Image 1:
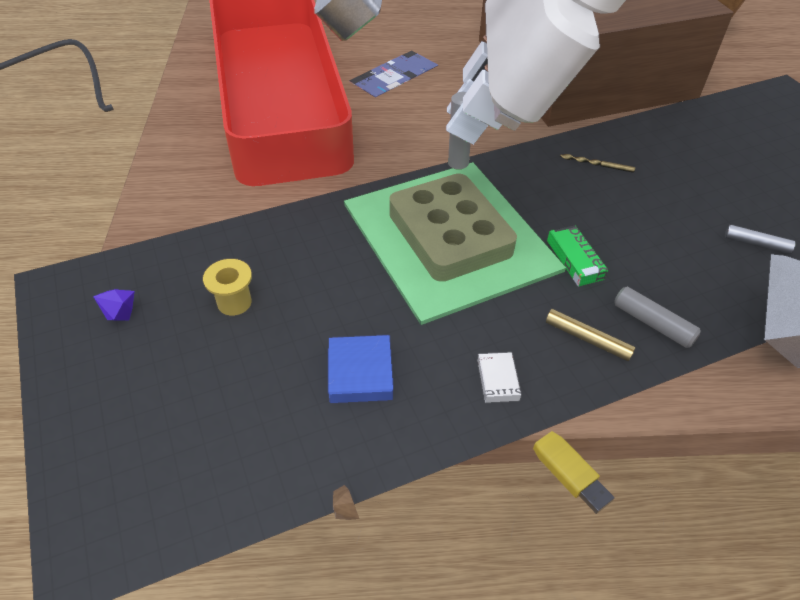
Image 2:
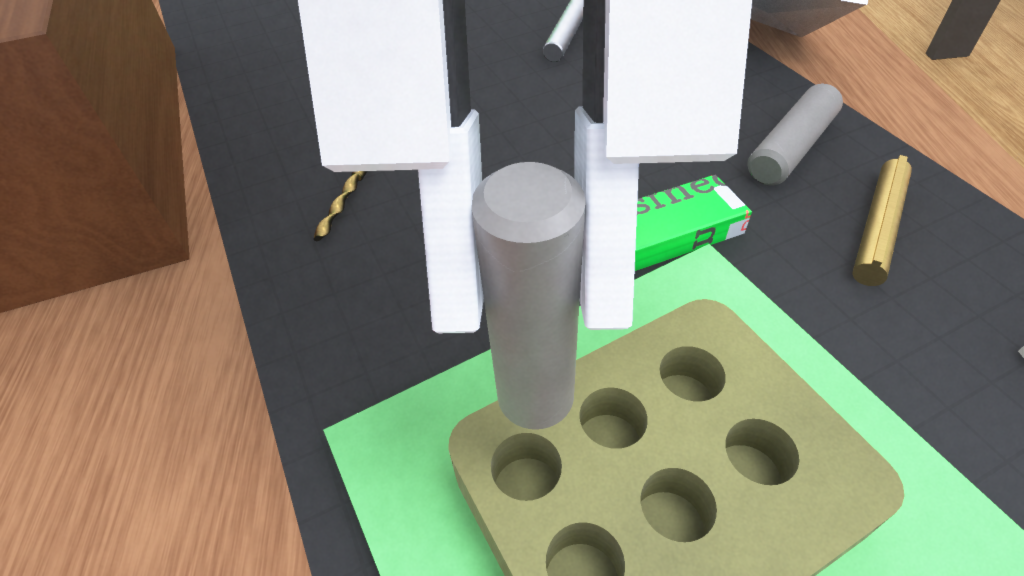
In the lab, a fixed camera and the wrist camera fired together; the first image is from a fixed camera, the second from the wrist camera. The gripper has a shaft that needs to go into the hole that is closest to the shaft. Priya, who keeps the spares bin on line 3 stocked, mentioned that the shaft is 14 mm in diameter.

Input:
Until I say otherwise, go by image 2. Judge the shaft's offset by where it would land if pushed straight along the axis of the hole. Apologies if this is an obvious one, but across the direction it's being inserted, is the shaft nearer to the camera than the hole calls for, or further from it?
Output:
further
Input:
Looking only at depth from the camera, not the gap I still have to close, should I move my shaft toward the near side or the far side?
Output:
Toward the near side.
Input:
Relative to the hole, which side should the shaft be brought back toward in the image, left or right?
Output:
Left
